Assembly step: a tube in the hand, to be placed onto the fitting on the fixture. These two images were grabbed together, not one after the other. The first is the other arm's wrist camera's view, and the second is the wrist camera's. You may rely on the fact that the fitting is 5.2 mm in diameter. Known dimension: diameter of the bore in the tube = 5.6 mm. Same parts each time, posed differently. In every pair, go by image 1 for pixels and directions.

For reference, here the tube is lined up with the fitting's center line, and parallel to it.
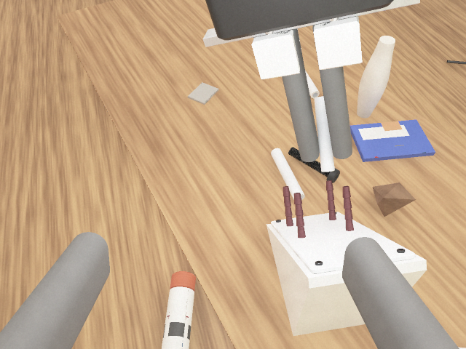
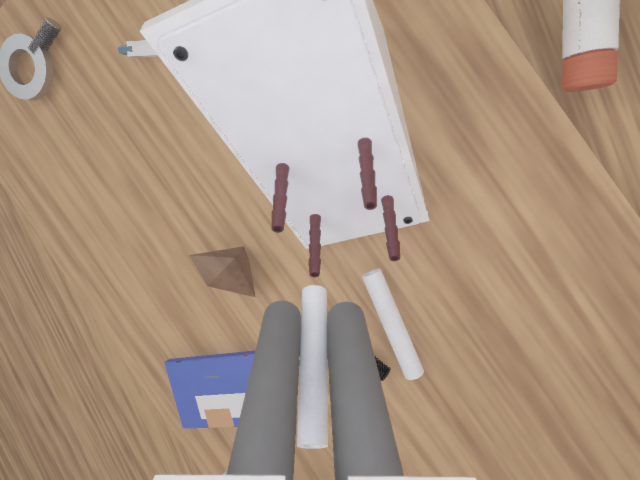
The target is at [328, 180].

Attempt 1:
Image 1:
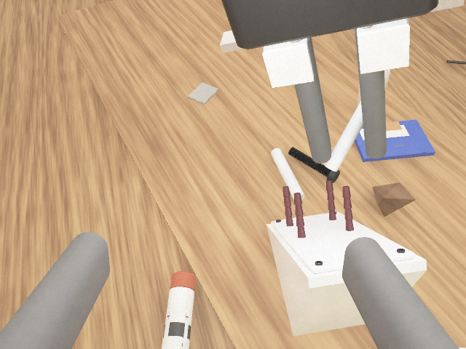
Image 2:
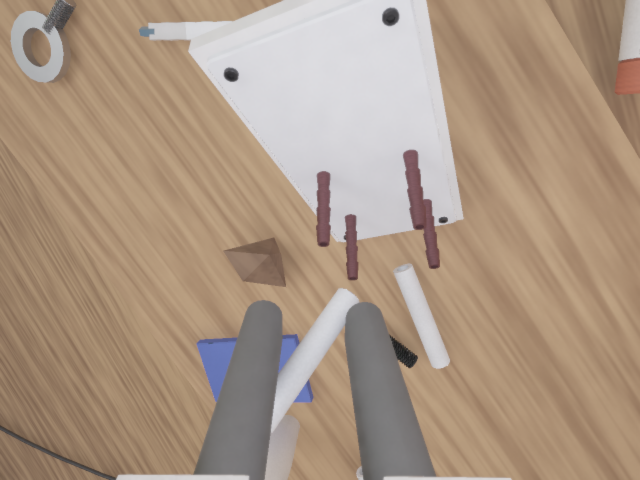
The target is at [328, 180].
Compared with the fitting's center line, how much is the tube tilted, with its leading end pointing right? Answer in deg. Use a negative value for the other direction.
-34
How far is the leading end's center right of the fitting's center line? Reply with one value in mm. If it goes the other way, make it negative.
1.8
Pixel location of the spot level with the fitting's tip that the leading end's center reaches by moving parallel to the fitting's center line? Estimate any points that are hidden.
[331, 181]

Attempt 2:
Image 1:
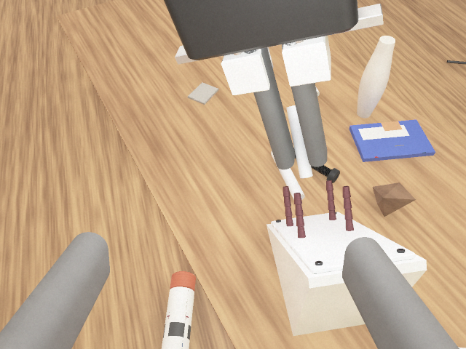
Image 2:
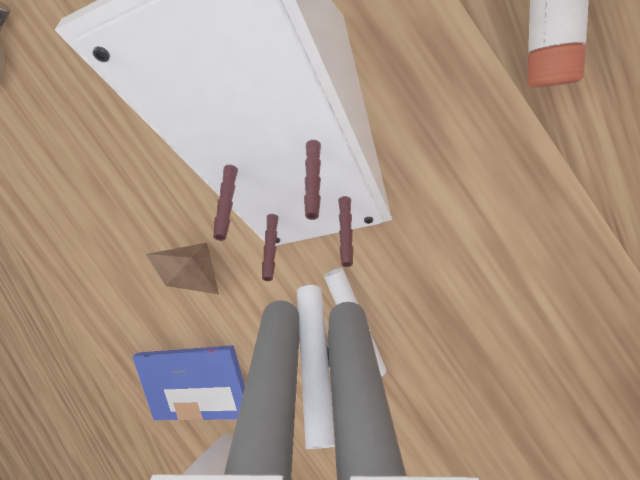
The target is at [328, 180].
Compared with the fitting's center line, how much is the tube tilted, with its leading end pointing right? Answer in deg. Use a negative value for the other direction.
5
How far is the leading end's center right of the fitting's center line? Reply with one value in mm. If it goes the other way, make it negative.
-15.7
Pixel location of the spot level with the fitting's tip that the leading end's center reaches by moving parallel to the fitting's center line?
[306, 182]

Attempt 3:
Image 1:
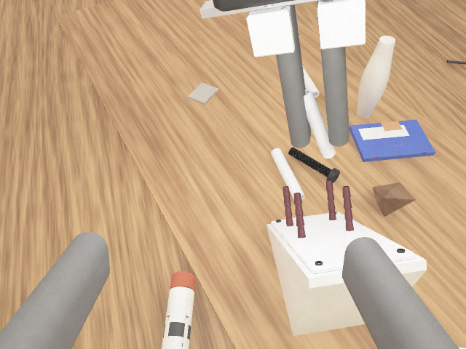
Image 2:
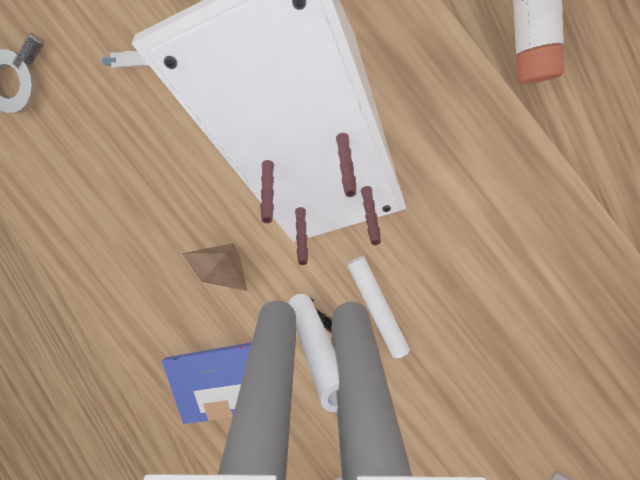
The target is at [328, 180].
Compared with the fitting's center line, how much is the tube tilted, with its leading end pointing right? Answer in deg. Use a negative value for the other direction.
13
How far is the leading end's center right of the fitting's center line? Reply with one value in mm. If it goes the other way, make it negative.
1.9
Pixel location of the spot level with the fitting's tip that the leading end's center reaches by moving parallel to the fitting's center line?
[331, 180]

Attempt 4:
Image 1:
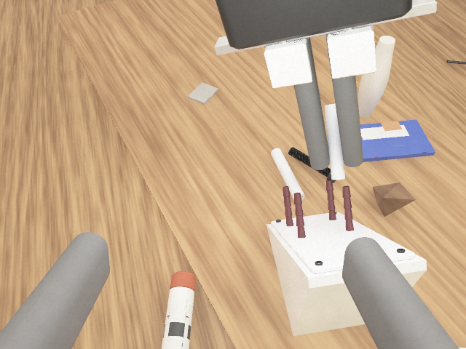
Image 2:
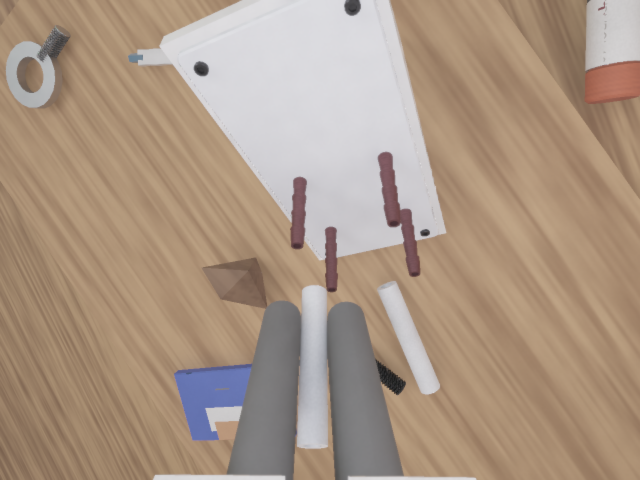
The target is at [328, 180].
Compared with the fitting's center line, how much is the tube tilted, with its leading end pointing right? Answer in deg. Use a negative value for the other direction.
0
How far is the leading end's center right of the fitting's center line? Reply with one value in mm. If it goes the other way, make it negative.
6.6
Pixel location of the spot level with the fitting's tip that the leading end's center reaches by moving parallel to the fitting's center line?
[338, 180]

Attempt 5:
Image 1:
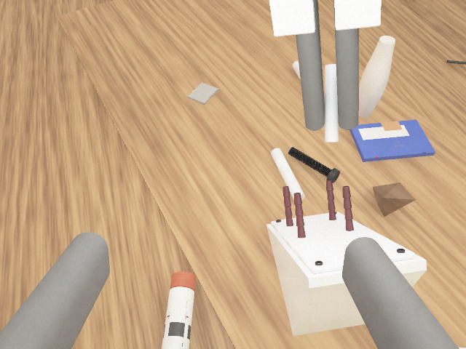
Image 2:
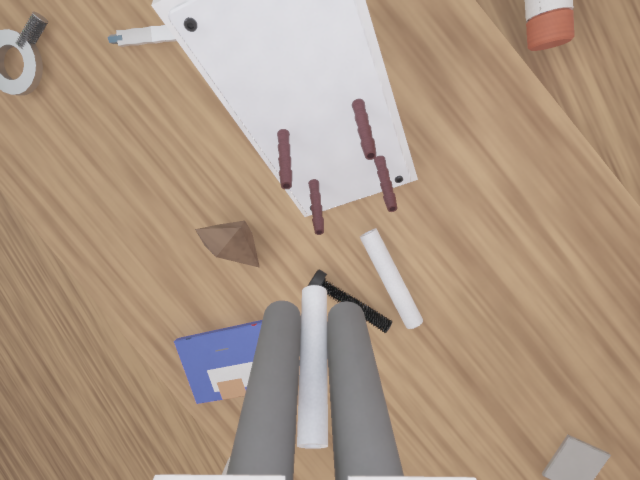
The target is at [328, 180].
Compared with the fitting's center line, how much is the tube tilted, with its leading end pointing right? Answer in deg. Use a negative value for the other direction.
-5
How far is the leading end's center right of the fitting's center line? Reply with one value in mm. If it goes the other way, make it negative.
4.5
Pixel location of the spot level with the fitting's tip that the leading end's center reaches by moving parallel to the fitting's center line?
[335, 180]
